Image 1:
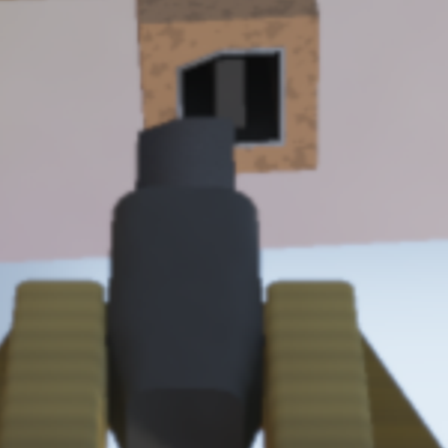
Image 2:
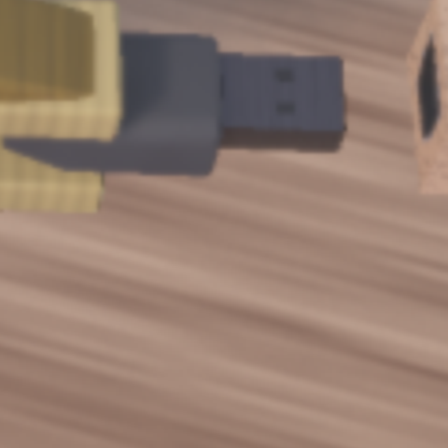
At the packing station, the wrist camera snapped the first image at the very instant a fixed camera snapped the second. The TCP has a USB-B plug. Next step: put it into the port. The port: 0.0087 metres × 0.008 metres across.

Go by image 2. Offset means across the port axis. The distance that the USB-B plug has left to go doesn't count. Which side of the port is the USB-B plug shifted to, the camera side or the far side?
The far side, 3.5 mm.
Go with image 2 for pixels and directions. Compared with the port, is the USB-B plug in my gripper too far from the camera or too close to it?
It's too far from the camera.
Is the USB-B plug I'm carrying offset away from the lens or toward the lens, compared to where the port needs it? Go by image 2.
It's offset away from the lens.
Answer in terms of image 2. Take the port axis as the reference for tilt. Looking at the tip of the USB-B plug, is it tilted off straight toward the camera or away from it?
Toward
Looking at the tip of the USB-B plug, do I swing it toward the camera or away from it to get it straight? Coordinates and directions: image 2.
Away
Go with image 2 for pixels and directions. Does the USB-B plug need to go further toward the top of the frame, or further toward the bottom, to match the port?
Further toward the top
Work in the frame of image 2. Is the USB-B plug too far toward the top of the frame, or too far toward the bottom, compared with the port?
Too far toward the bottom
